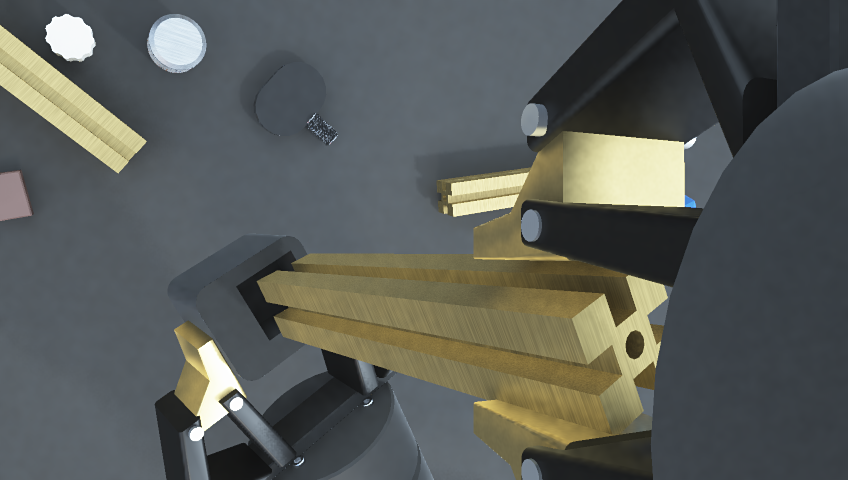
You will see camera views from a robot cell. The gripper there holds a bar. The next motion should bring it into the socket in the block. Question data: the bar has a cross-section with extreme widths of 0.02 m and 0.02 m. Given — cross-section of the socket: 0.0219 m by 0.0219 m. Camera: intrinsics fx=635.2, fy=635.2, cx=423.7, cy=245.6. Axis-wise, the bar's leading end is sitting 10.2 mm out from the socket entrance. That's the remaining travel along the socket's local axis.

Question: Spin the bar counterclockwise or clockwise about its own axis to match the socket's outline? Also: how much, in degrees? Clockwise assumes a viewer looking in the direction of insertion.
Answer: Counterclockwise, 6°

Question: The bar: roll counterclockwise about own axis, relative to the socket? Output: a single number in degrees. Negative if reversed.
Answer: -6

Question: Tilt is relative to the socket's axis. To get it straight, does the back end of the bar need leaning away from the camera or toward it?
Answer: Away from the camera

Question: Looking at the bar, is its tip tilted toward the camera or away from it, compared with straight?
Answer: away

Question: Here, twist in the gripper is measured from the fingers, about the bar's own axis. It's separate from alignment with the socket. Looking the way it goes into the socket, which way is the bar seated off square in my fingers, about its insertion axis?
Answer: Counterclockwise

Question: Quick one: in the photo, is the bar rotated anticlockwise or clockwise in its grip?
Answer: It's rotated anticlockwise in its grip.

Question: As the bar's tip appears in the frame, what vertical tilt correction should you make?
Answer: Tip tilted up

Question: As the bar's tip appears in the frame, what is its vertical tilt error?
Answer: Tip tilted down

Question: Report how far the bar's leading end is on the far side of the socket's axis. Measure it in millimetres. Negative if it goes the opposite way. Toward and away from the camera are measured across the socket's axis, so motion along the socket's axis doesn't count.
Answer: 1

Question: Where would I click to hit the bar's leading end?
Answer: x=297, y=294

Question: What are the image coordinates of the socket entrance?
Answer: x=280, y=295

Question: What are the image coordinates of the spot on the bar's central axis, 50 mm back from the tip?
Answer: x=370, y=305

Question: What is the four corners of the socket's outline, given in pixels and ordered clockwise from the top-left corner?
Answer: x=235, y=286, x=290, y=250, x=321, y=303, x=269, y=340

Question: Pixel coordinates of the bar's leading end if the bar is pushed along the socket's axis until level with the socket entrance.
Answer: x=284, y=291
